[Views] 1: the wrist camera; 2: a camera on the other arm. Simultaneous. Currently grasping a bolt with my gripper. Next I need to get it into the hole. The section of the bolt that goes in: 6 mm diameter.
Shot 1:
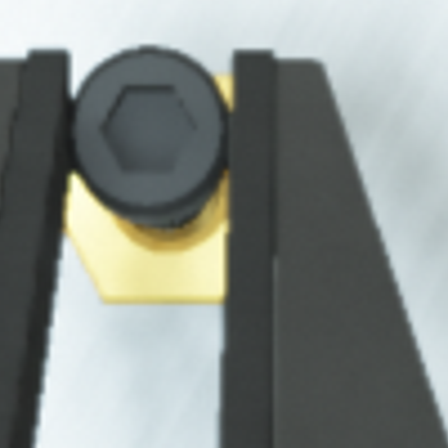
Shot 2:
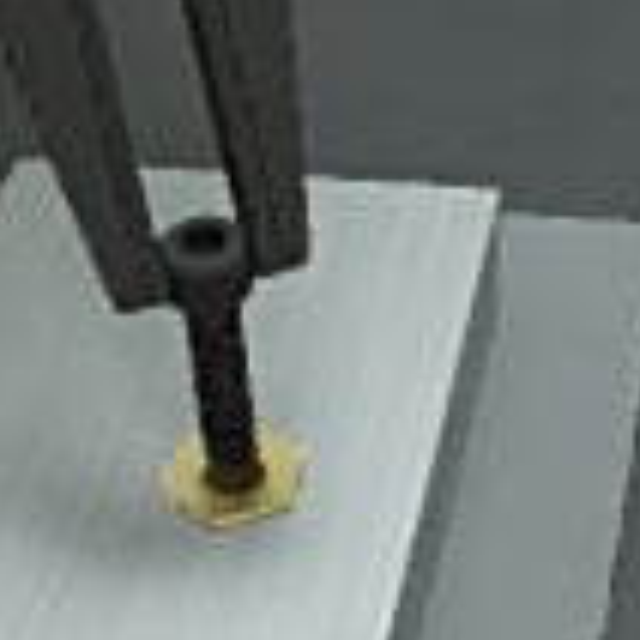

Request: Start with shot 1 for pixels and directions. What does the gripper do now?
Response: It's lined up and straight, so push it straight in.
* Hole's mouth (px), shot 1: [169, 185]
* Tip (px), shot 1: [167, 183]
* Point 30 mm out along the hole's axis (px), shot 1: [148, 129]
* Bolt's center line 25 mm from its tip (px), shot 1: [150, 137]
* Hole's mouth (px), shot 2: [233, 468]
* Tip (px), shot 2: [231, 452]
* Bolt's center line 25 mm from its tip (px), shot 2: [206, 271]
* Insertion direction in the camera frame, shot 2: [0.13, 0.65, 0.75]
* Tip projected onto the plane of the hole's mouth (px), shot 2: [233, 467]
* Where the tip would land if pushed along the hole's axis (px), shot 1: [169, 187]
